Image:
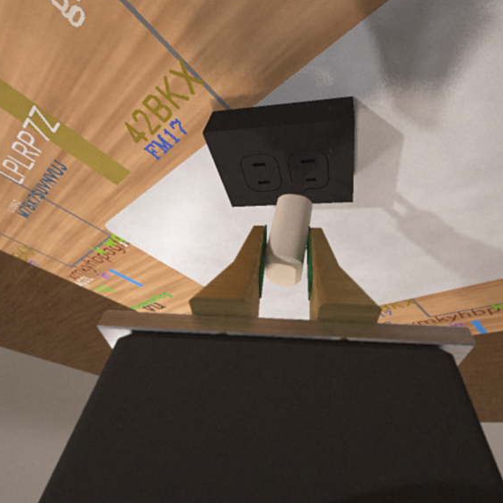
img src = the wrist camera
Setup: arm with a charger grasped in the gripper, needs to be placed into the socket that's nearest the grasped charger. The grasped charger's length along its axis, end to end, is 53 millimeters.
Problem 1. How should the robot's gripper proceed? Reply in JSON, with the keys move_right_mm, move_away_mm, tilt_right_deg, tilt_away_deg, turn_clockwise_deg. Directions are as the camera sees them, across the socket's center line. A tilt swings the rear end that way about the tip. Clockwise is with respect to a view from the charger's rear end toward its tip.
{"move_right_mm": 3.8, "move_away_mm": 4.4, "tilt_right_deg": 4, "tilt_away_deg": -7, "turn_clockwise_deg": -10}
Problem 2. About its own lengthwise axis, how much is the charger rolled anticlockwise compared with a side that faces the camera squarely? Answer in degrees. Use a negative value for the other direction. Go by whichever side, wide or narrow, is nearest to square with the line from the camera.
5
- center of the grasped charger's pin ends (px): x=300, y=181
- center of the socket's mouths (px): x=308, y=170
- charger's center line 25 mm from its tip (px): x=292, y=221
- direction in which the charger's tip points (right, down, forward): [0.18, -0.83, 0.53]
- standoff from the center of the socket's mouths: 14 mm
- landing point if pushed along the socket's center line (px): x=302, y=163
